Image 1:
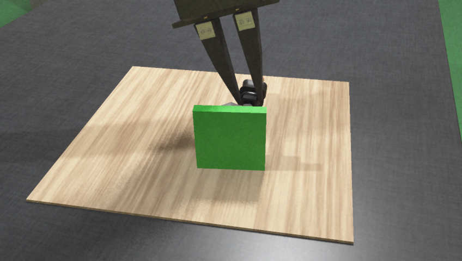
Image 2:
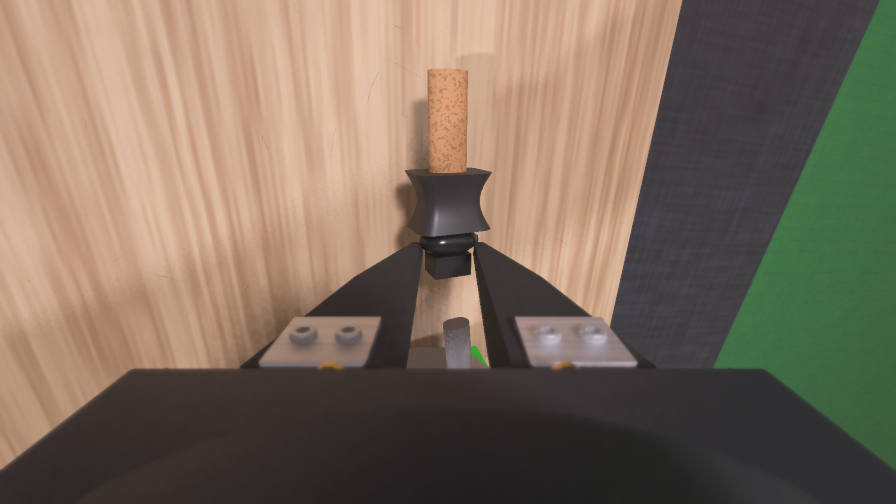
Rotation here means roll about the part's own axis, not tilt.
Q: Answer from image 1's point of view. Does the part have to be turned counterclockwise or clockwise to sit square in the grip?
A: counterclockwise
